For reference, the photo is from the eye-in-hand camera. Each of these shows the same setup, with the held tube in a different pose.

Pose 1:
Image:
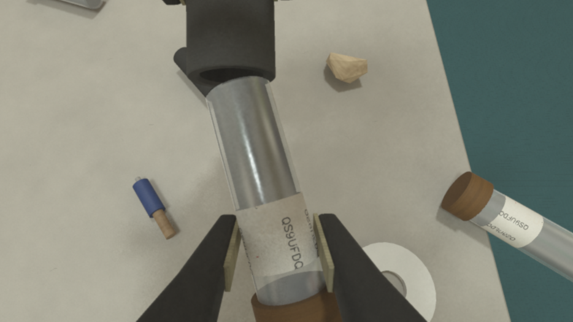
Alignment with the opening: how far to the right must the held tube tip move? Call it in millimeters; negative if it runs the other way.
-2
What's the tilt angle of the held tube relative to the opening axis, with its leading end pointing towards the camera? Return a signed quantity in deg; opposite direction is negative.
-7
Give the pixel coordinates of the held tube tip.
(237, 89)
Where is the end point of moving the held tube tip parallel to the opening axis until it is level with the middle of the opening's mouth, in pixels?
(237, 74)
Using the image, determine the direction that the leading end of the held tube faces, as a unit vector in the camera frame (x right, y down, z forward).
[-0.27, -0.95, 0.14]
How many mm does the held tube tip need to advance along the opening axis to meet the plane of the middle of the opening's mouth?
6 mm

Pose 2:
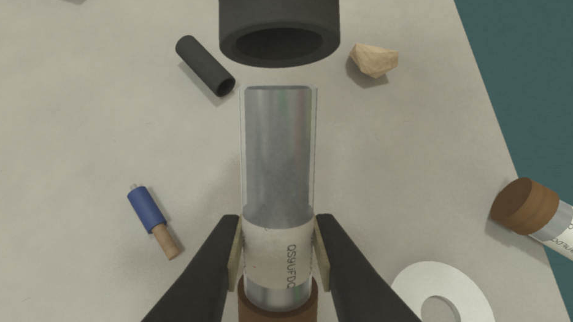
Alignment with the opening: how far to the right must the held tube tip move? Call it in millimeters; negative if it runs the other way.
+1
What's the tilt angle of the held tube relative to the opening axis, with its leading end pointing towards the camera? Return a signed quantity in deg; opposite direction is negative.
+17
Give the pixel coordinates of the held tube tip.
(277, 84)
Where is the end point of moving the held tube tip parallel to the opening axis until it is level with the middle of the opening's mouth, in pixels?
(277, 56)
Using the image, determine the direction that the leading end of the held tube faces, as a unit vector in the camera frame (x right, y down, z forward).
[-0.01, -0.97, -0.24]
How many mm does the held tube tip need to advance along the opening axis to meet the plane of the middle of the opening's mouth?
9 mm

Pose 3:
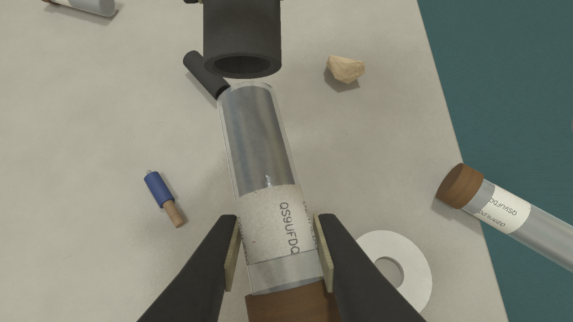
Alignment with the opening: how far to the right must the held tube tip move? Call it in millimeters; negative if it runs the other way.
-1
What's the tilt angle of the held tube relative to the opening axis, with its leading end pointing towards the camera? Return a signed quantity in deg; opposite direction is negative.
-19
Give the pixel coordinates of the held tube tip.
(245, 97)
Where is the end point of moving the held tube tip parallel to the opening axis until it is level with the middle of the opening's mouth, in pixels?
(245, 61)
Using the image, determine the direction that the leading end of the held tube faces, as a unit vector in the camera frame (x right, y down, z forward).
[-0.21, -0.90, 0.38]
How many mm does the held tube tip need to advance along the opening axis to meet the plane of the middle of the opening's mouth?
15 mm

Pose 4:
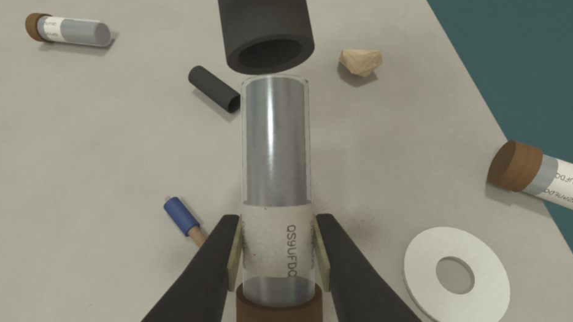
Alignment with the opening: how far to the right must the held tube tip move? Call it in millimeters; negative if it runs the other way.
0
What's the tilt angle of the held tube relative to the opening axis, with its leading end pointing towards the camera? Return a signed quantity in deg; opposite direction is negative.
+4
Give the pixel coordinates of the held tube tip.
(274, 82)
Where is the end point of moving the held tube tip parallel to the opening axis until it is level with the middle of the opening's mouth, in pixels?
(269, 49)
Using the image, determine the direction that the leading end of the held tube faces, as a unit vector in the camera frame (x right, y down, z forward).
[-0.02, -1.00, 0.06]
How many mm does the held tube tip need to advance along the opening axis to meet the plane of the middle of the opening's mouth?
13 mm

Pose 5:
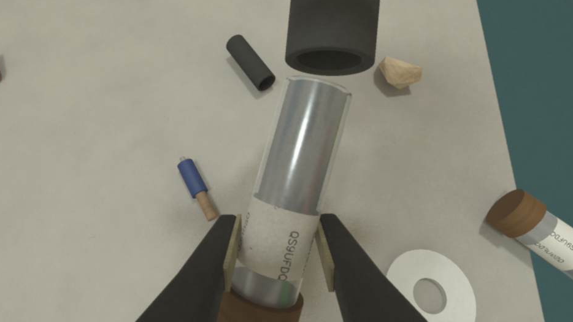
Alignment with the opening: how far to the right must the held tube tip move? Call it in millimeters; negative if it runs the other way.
+3
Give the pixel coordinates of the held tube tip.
(318, 86)
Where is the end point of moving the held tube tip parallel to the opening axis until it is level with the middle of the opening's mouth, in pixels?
(321, 50)
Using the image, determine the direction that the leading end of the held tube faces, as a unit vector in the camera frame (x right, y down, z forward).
[0.27, -0.96, 0.01]
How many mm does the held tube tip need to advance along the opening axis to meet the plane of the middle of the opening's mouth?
13 mm

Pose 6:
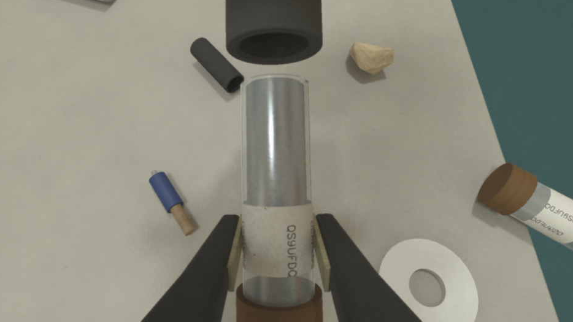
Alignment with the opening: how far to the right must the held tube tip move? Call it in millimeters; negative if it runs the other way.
0
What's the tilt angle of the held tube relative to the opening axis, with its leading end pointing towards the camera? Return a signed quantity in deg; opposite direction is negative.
0
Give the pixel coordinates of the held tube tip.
(274, 82)
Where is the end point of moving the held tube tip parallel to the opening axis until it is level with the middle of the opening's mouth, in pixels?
(274, 49)
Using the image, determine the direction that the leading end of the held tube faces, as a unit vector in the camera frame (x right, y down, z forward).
[-0.02, -1.00, 0.06]
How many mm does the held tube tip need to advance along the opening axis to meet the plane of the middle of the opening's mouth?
12 mm
